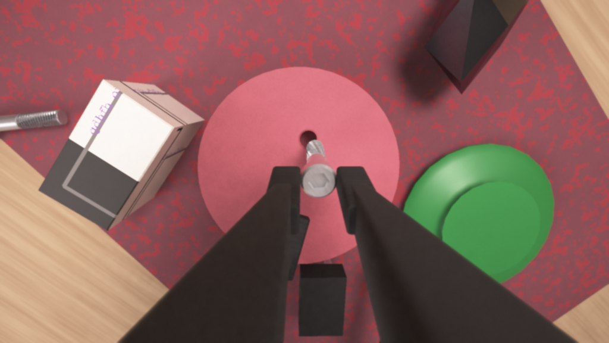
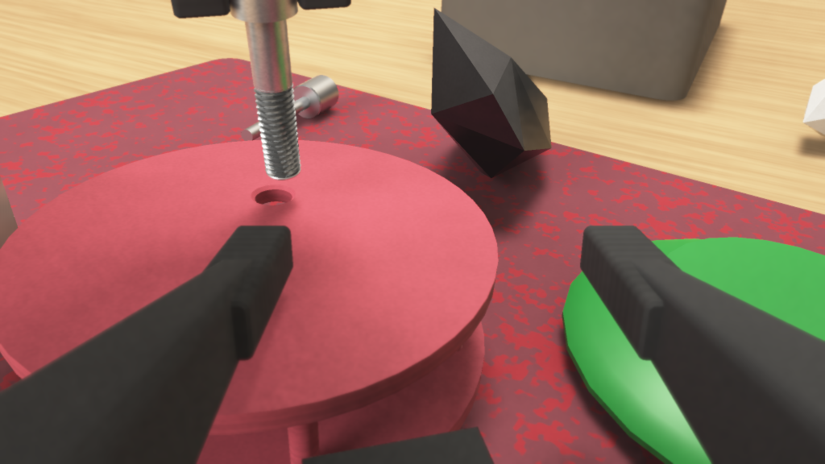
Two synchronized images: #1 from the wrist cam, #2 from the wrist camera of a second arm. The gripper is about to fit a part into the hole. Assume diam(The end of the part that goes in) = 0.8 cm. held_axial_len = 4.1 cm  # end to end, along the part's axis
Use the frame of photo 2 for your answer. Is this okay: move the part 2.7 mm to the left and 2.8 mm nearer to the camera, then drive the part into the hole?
Not yet. That move goes the wrong way. Tilt the part's rear end 2.4 deg to the right and 7.5 deg further from the camera, pivoting on its leading end. Shift the part 2.7 mm to the left and 2.8 mm further from the camera. Then guide it straight in.
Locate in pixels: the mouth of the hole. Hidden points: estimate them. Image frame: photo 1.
[308, 139]
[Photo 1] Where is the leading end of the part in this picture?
[314, 147]
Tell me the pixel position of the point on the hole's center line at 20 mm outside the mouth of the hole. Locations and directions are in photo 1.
[311, 145]
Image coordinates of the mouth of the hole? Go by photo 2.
[273, 194]
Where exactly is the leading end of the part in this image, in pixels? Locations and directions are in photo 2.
[283, 171]
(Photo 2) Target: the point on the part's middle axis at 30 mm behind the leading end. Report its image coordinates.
[268, 40]
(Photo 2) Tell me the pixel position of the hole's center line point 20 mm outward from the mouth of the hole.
[266, 112]
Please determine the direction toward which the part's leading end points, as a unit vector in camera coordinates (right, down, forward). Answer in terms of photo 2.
[-0.03, 0.77, 0.64]
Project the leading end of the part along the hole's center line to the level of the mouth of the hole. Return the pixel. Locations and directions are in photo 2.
[285, 199]
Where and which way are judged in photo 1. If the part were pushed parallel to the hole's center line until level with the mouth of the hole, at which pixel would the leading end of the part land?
[313, 145]
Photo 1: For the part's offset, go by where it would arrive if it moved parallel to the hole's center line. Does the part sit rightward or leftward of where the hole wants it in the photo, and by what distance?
Rightward, 2.5 mm
